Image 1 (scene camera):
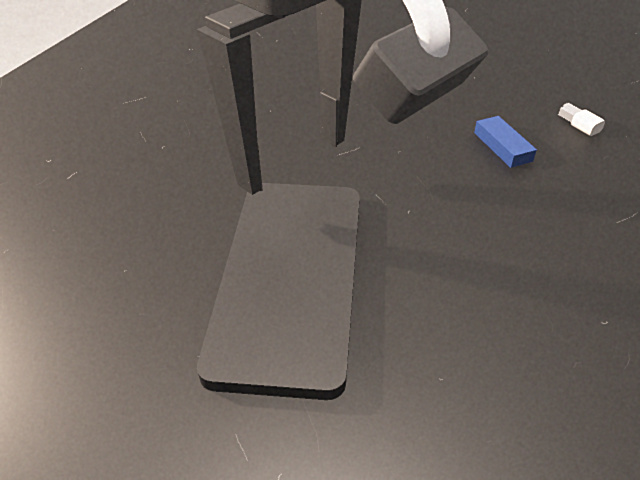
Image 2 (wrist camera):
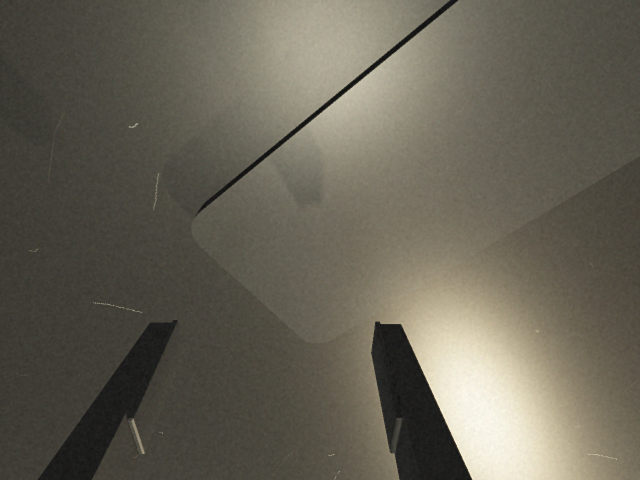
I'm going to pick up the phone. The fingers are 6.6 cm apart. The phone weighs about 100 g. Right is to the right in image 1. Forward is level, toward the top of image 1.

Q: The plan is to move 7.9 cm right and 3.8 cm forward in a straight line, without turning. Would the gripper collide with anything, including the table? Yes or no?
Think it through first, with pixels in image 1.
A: Path of the gripper's tip: (293, 163) to (405, 131)
Height above the table: 3.6 cm to 3.6 cm
Nothing is in the way.
Answer: No
